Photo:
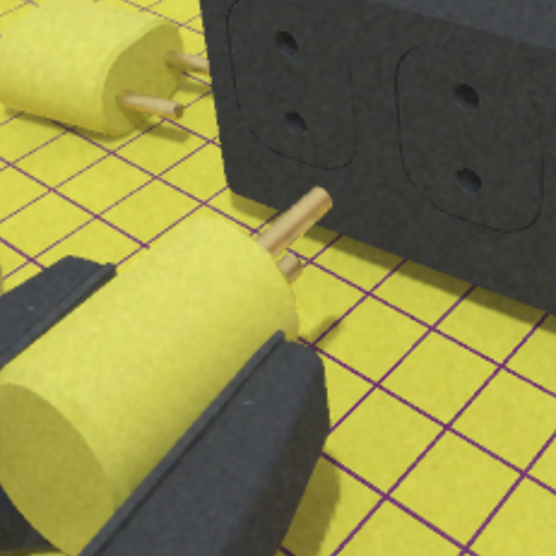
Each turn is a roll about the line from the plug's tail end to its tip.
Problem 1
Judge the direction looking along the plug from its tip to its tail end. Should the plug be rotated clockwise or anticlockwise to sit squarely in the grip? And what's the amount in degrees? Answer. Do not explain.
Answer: 25 degrees clockwise

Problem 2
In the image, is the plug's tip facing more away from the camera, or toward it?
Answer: away

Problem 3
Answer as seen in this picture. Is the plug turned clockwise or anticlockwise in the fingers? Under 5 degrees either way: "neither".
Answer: clockwise
